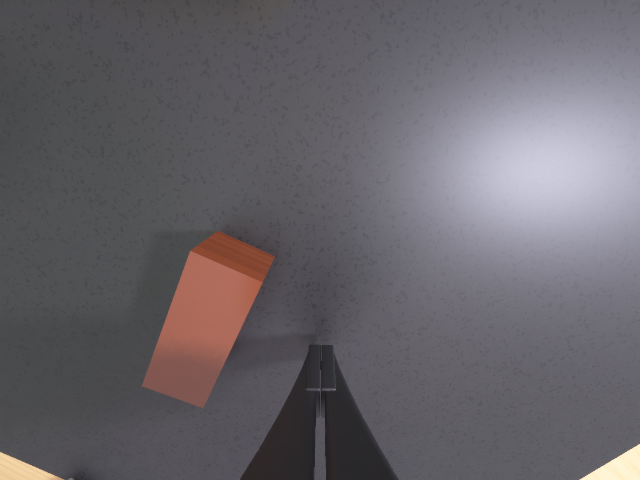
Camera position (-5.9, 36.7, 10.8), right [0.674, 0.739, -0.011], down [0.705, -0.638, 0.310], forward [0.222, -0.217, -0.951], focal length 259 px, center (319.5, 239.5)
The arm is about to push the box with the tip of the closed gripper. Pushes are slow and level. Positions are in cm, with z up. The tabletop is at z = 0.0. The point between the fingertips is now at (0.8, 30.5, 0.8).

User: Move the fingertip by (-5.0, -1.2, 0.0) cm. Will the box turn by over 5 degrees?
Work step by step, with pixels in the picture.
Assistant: The push goes from (321, 357) to (224, 303).
In the picture, it goes mostly left.
The center of mass is at (210, 319). Projected to the push's height, it's at (214, 313).
The push's line passes above the center of mass.
Pushing left, above the center of mass, turns it counterclockwise.
Answer: Yes
